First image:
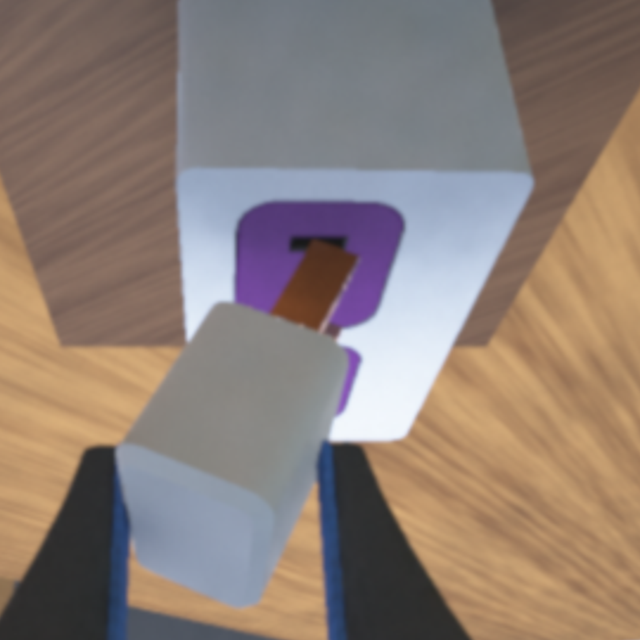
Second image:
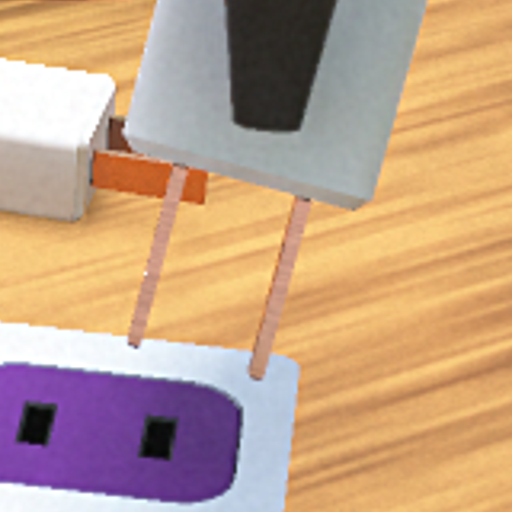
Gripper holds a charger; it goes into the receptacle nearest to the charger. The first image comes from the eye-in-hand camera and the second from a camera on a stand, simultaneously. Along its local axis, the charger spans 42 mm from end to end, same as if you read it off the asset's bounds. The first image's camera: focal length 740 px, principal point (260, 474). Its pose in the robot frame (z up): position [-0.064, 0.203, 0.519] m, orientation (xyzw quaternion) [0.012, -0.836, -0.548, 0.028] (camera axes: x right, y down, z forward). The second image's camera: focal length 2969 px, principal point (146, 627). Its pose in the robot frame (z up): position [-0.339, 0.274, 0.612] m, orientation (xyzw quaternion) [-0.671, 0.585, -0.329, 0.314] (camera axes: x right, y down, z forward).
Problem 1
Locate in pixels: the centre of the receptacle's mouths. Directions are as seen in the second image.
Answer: (97, 430)
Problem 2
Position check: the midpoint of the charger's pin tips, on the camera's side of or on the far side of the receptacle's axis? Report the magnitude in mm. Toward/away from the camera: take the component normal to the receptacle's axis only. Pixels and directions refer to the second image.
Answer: Camera's side, 1.0 mm
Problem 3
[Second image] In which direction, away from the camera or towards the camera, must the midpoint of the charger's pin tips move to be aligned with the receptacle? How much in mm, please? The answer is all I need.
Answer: Away, 1.0 mm
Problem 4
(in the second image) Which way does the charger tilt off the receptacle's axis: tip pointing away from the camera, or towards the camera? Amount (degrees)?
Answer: Towards, 25.4°
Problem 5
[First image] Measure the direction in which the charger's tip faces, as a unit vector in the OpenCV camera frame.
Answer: [0.39, -0.76, 0.52]
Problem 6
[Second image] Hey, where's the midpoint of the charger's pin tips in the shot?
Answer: (193, 361)
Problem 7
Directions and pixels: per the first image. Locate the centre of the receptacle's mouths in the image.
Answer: (313, 273)
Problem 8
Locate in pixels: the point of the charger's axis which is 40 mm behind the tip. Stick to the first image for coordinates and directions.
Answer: (198, 526)
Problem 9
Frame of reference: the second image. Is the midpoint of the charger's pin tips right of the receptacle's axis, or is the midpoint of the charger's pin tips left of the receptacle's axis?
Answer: Right
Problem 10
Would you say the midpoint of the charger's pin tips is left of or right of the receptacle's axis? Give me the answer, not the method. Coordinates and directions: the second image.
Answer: Right
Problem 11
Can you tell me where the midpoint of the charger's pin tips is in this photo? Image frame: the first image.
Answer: (329, 287)
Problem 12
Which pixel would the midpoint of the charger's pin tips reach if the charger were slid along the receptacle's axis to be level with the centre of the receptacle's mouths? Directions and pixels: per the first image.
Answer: (324, 229)
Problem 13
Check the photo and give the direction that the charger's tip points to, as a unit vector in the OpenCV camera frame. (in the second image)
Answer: [-0.26, 0.95, 0.18]
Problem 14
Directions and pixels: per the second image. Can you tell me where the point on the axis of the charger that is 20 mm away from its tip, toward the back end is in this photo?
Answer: (245, 168)
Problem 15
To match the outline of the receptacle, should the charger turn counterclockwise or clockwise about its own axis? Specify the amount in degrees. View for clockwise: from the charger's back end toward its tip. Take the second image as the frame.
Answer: Clockwise, 0.7°
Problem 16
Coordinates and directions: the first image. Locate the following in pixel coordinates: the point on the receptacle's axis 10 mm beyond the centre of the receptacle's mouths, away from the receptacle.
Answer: (317, 328)
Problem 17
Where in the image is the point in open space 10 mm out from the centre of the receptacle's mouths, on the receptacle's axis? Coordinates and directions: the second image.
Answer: (103, 346)
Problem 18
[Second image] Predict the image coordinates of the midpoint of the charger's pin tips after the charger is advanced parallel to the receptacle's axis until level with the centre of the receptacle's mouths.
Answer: (185, 443)
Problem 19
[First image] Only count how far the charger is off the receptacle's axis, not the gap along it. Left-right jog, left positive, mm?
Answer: 2.1 mm
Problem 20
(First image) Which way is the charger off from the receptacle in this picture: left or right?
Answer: right
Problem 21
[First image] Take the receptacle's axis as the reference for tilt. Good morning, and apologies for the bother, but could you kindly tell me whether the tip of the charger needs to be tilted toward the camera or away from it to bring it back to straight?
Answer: Toward
